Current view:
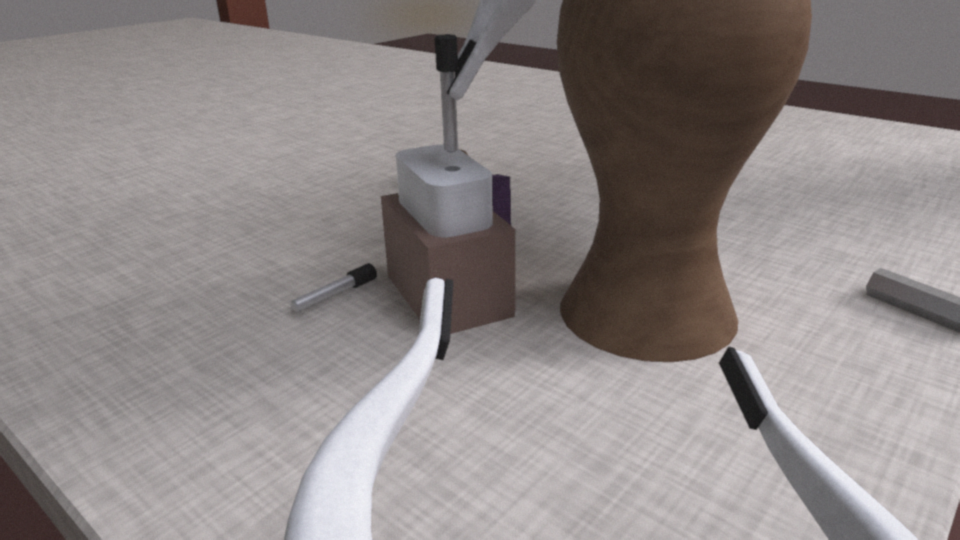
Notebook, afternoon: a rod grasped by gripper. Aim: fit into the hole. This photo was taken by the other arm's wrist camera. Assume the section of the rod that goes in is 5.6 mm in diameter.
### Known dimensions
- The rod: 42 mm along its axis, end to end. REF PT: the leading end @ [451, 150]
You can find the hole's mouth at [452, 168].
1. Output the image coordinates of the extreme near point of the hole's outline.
[452, 171]

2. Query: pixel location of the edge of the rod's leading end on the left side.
[445, 150]

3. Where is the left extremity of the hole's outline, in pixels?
[444, 169]

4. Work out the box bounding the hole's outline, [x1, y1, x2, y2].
[444, 166, 460, 171]

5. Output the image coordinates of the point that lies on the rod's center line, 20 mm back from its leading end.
[448, 98]

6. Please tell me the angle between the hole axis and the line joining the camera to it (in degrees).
71°

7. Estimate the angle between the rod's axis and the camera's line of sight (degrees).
72°

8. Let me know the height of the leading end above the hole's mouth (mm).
7.2 mm

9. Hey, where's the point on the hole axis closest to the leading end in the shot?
[451, 150]
